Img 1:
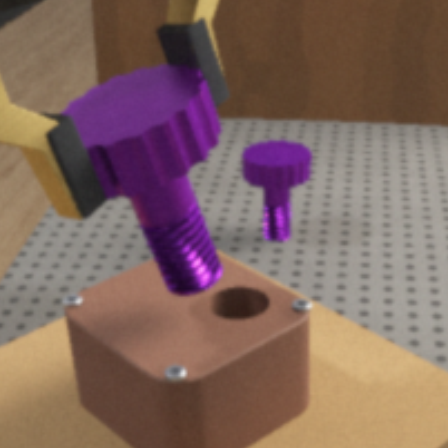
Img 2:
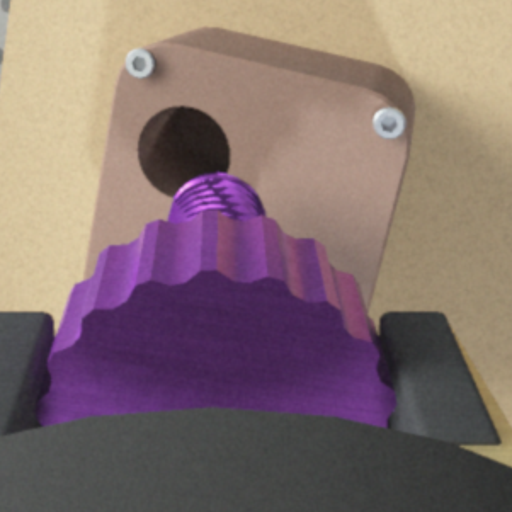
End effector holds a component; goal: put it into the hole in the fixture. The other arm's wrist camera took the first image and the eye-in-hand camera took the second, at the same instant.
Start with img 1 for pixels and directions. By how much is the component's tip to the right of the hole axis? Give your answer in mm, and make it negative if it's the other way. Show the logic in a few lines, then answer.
Tip at (194, 278), hole at (238, 302)
Gap along the axis ≈ 11.3 mm
Pushed straight in, it lands at (196, 307)
Its miss has a component of 42.3 px to the left
Scale that way ≈ 3.01 px/mm
Offset = 42.3 / 3.01 = 14.1 mm
Answer: -14.1
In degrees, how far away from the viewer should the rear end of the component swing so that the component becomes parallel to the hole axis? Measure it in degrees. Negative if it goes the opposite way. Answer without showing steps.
5
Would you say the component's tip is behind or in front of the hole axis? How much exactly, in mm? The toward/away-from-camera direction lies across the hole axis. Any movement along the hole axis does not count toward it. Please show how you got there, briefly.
Img 1: tip at (194, 278), hole at (238, 302)
Img 2: tip at (217, 216), hole at (183, 153)
Let g be the gap along the axis, d the offset away from img 1's camera, and s the offset to the right in img 1
s ≈ -14.1 mm
In img 1 it looks 8.5 mm out along the axis: 0.85 g + 0.53 d + 0.01 s = 8.5
In img 2 it looks 2.7 mm out along the axis: 0.36 g + 0.93 d - 0.01 s = 2.7
Solving: g = 11.1 mm, d = -1.6 mm
Answer: in front, 1.6 mm
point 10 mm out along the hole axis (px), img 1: (237, 276)
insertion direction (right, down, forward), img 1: [-0.02, 0.83, 0.56]
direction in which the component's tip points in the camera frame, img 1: [0.22, 0.73, 0.64]
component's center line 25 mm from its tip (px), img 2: (217, 277)
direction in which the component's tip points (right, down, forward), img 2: [0.00, -0.36, 0.93]
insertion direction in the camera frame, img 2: [0.24, -0.21, 0.95]
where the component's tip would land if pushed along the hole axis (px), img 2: (230, 200)
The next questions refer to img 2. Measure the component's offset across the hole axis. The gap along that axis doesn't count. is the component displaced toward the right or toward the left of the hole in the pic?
toward the right
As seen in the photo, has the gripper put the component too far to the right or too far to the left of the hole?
It has put it too far to the right.
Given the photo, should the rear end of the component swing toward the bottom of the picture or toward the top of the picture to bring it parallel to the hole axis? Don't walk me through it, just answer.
up
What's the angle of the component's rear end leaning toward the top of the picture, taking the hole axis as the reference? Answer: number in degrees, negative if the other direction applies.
-8
